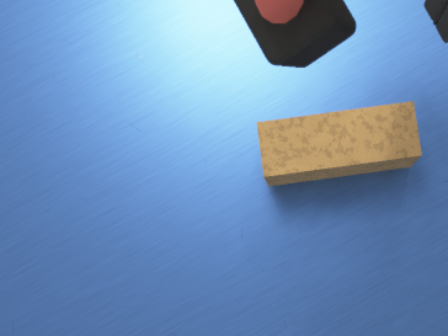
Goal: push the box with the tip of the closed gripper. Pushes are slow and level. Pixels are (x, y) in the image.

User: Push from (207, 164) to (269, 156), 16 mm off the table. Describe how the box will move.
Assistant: It slides along with almost no turn.
